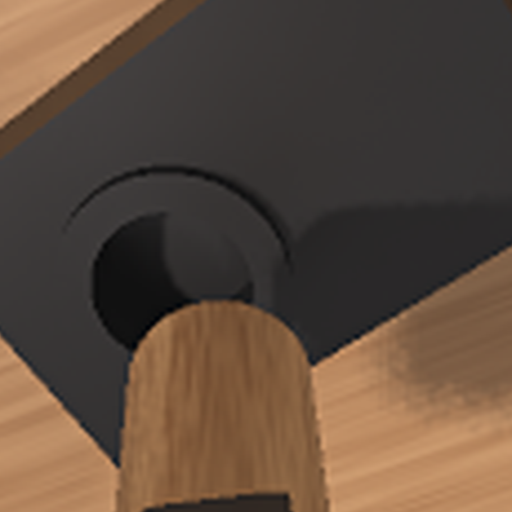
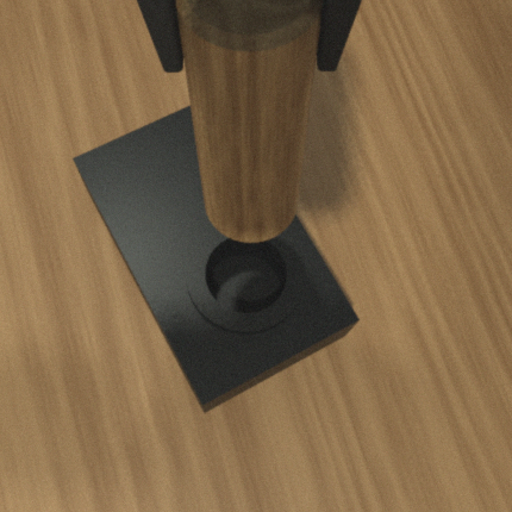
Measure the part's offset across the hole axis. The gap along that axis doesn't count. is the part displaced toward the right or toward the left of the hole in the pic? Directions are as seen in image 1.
toward the right
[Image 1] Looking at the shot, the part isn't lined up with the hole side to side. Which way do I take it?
Left
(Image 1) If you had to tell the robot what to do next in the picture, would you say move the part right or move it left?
I'd say move it left.
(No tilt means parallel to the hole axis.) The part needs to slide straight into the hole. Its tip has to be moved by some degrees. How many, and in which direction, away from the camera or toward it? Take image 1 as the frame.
5 degrees, toward the camera.
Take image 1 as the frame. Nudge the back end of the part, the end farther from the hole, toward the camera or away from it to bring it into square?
Away from it
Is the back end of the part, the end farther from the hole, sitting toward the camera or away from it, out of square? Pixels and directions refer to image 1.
Toward the camera
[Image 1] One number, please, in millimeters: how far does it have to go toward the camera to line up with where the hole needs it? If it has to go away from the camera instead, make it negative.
-3.0 mm
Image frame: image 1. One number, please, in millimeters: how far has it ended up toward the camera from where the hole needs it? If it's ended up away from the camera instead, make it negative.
+3.0 mm
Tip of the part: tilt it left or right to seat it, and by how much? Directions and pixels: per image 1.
Right by 4°
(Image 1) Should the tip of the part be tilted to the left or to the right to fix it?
The tip should be tilted to the right.
